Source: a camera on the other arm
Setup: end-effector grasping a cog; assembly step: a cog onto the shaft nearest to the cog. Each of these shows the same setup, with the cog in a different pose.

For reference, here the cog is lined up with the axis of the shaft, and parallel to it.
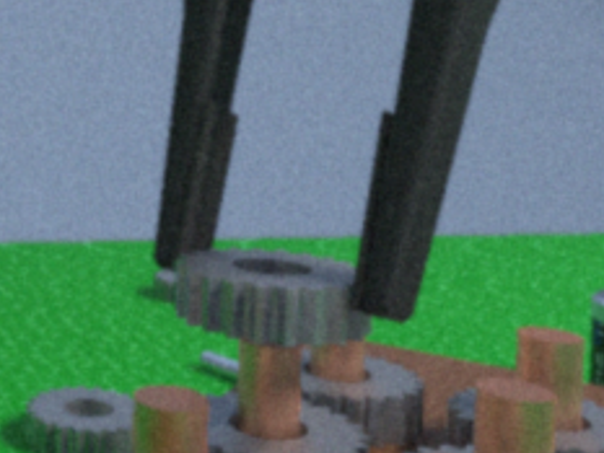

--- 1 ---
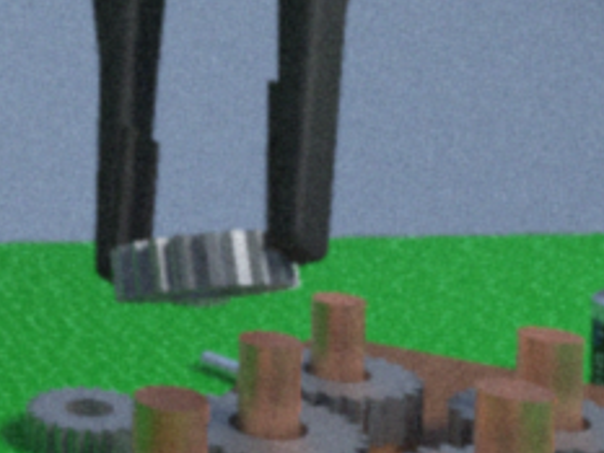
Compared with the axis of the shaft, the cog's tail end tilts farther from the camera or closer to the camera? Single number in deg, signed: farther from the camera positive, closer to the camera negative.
17.2
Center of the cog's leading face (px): (205, 294)
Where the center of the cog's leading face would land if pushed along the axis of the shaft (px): (205, 325)
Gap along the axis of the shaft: 7.0 mm

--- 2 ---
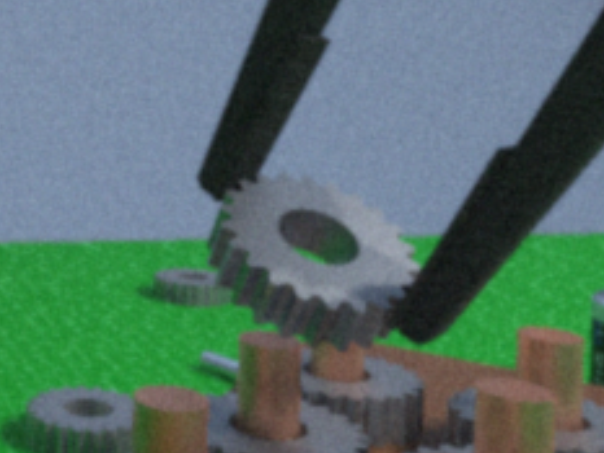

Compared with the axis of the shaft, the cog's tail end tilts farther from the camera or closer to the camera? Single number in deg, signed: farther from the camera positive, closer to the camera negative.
-28.8
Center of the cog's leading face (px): (301, 275)
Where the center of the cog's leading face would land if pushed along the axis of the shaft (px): (299, 344)
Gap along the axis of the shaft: 14.7 mm
